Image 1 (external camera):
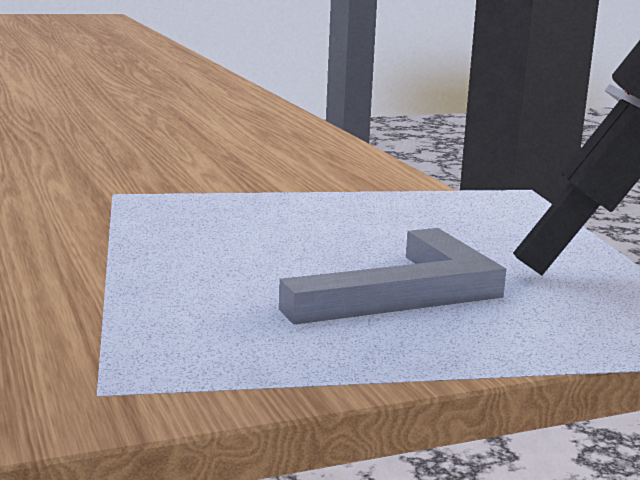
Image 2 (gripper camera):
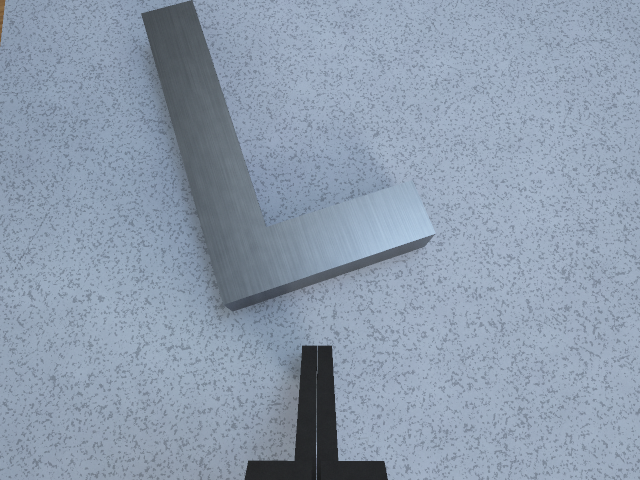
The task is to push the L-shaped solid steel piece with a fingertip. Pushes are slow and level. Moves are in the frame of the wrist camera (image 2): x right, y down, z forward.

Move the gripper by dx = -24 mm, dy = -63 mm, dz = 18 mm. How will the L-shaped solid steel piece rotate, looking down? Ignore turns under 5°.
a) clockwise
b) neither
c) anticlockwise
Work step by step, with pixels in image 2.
The push goes from (317, 370) to (261, 212).
In image 2, it goes mostly up.
The center of mass is at (251, 173).
The push's line passes through the center of mass.
Pushing up, through the center of mass, slides it with almost no turn.
Answer: b

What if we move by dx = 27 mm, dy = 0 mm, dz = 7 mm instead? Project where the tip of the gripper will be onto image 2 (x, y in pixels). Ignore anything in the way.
(383, 365)

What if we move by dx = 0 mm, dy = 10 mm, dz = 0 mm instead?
(317, 396)

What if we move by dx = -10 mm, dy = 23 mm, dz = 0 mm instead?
(291, 429)

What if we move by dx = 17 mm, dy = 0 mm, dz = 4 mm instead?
(358, 367)
